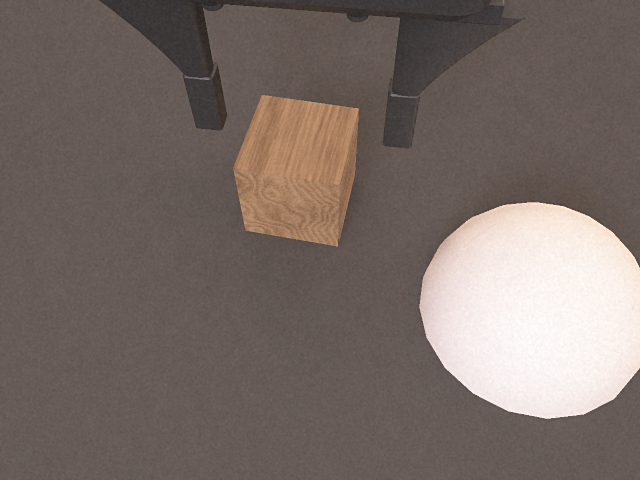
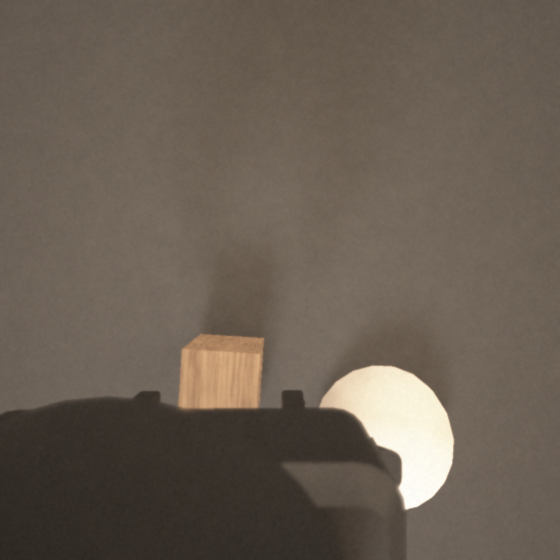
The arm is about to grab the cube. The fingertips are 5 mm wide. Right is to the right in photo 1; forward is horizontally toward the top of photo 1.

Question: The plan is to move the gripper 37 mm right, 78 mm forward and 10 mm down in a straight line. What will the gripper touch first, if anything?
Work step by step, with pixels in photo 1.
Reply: Path of the gripper's tip: (303, 130) to (396, 11)
Height above the table: 41 mm to 31 mm
Nothing is in the way.
Answer: Nothing
